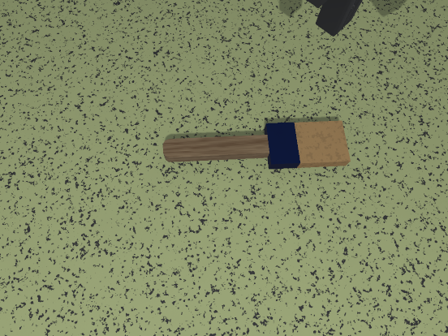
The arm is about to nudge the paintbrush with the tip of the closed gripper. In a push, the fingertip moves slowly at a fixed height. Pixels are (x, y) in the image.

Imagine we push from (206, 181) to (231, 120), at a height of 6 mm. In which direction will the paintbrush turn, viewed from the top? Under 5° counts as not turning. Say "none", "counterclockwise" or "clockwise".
clockwise
